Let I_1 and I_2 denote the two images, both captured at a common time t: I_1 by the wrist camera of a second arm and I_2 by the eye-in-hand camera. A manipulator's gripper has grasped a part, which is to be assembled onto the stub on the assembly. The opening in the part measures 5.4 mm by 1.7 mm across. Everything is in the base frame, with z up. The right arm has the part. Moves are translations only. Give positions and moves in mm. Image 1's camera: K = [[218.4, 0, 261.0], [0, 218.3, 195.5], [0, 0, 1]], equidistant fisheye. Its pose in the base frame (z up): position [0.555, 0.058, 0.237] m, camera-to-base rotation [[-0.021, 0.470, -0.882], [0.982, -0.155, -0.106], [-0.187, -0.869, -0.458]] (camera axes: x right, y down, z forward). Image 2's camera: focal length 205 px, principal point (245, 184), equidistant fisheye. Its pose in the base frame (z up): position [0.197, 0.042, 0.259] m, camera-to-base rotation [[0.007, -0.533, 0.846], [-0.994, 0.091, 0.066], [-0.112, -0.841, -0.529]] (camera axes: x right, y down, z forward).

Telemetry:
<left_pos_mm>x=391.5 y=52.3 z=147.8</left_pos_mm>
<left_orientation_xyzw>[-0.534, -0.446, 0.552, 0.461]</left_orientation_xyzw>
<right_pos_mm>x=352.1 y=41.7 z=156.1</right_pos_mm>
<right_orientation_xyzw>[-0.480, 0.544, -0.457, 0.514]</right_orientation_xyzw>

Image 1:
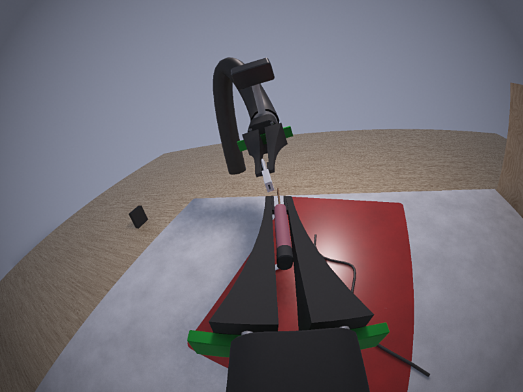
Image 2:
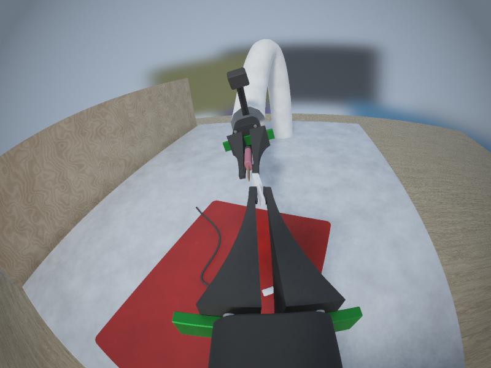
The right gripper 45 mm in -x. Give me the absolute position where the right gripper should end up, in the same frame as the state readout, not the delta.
x=307.1 y=41.7 z=156.1
